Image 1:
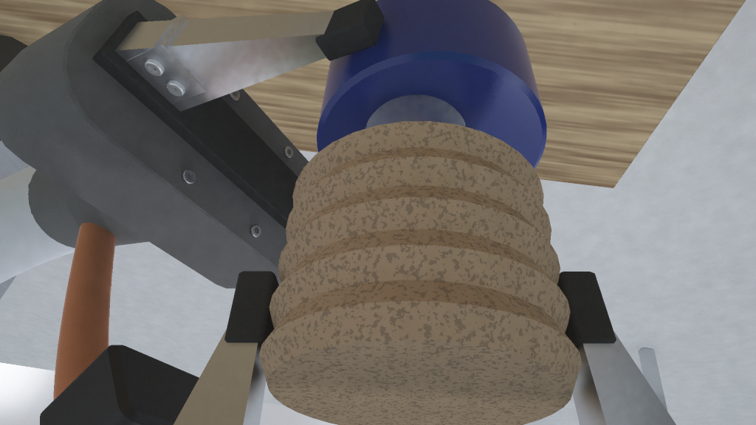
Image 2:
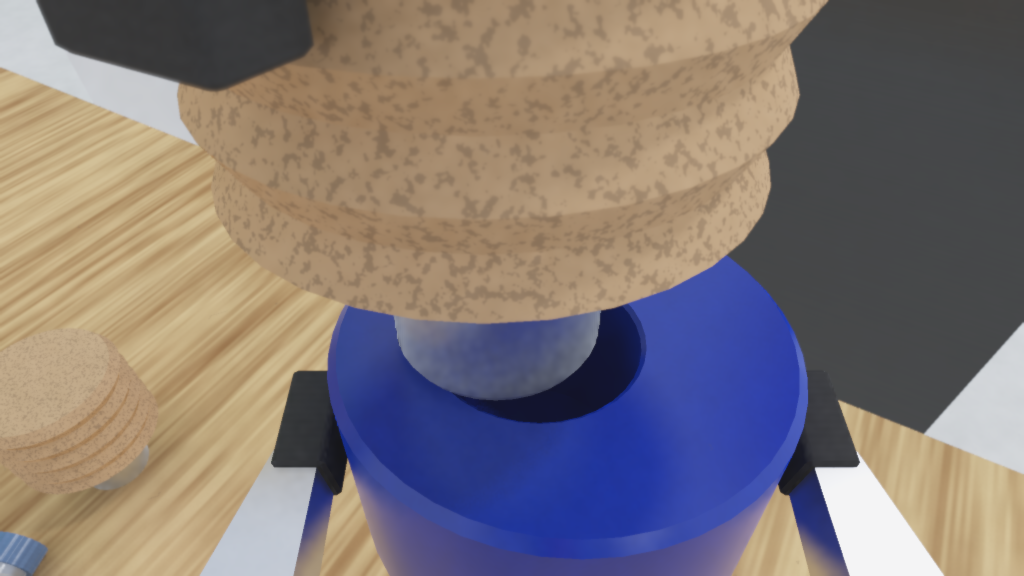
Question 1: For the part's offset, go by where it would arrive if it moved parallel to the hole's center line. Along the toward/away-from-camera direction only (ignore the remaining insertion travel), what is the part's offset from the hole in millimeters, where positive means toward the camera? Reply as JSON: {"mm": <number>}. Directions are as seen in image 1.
{"mm": 5.4}
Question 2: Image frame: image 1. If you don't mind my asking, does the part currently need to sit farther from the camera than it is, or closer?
farther
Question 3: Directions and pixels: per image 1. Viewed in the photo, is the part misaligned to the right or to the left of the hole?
Left
